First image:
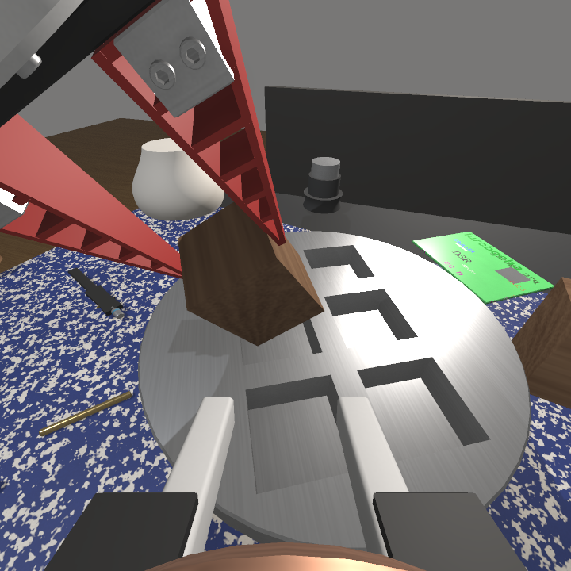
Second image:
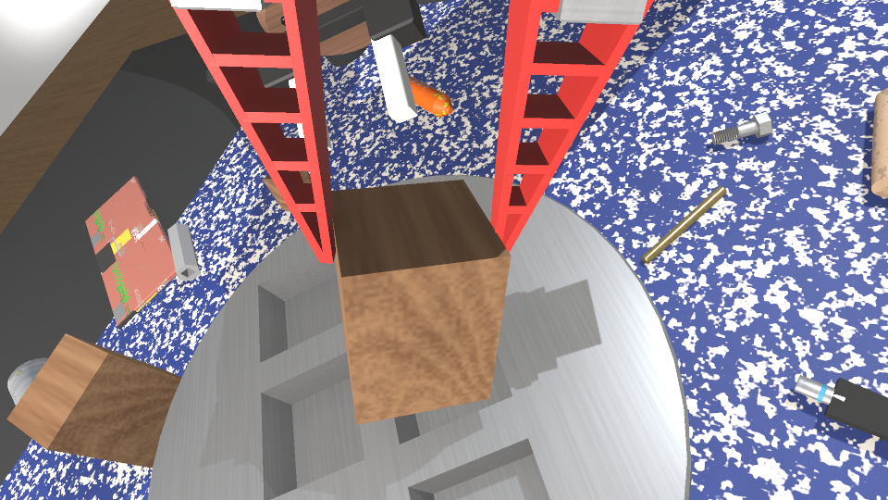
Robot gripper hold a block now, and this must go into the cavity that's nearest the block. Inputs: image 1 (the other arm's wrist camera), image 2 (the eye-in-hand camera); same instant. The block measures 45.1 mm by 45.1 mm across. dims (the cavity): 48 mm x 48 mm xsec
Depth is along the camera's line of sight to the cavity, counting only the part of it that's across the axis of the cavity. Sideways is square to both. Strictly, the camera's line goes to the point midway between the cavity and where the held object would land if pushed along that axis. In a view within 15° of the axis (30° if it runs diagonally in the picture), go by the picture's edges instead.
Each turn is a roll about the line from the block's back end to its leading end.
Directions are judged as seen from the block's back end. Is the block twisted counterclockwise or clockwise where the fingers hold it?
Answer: counterclockwise

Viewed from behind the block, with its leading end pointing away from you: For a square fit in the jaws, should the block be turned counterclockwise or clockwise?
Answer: clockwise

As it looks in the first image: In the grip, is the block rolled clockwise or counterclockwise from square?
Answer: counterclockwise

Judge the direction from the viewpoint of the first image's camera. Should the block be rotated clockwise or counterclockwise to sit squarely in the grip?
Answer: clockwise

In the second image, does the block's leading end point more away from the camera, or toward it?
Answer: away
